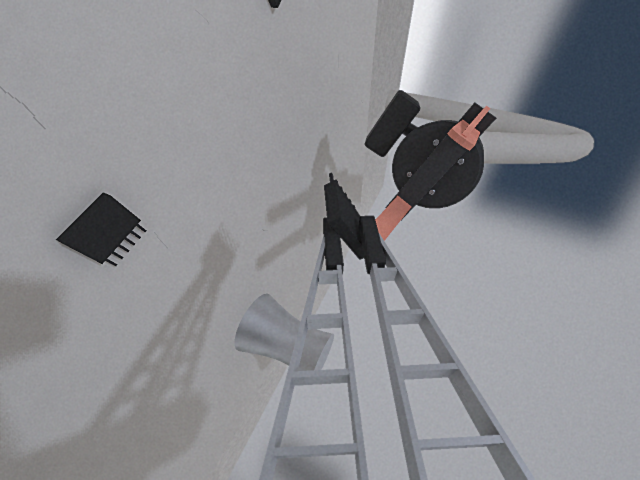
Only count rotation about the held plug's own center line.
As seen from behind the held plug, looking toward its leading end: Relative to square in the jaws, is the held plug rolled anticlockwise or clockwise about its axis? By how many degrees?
anticlockwise, 30.2°
